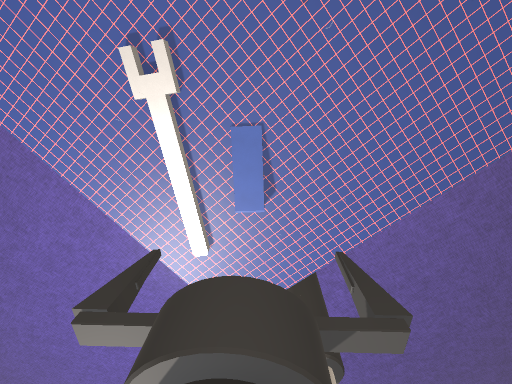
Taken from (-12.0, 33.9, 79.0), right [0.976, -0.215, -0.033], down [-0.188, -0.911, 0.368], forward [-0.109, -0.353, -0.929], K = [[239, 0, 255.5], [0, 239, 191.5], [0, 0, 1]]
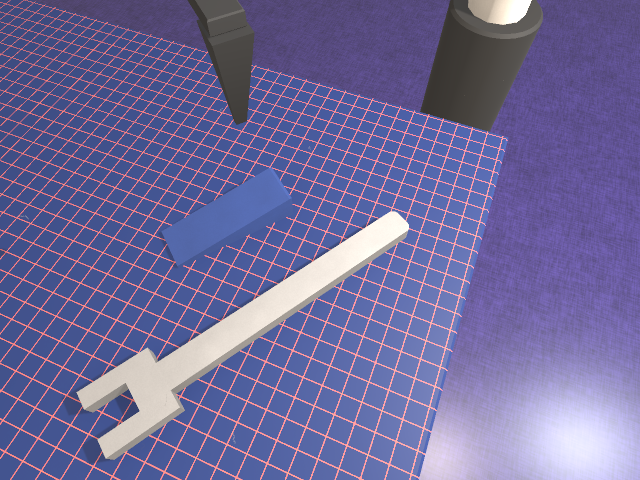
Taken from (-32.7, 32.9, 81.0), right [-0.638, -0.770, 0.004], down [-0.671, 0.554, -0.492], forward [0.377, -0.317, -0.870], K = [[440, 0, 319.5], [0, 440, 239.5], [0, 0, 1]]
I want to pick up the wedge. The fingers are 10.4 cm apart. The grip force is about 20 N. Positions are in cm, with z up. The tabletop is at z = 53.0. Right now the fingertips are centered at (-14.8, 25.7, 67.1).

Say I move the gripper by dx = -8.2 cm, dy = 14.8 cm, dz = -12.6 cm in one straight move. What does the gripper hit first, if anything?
Nothing

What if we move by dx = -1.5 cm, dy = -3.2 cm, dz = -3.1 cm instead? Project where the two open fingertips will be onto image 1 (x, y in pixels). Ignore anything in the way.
(173, 264) and (307, 266)

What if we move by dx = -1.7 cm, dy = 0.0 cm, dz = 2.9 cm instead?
(106, 291) and (315, 295)

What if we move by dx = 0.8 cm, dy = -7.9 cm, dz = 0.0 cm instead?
(211, 341) and (358, 344)

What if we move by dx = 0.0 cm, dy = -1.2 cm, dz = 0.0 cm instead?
(167, 267) and (336, 270)
